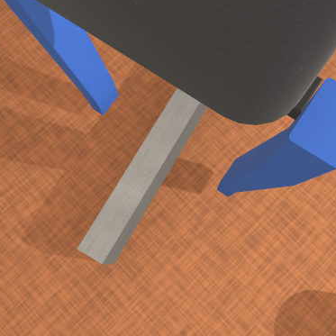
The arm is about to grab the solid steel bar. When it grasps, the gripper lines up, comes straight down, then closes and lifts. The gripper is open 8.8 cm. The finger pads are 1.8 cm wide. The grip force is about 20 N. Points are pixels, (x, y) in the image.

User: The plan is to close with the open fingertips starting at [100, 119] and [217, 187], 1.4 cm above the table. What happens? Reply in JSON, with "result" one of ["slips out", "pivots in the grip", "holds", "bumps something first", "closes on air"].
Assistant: {"result": "holds"}
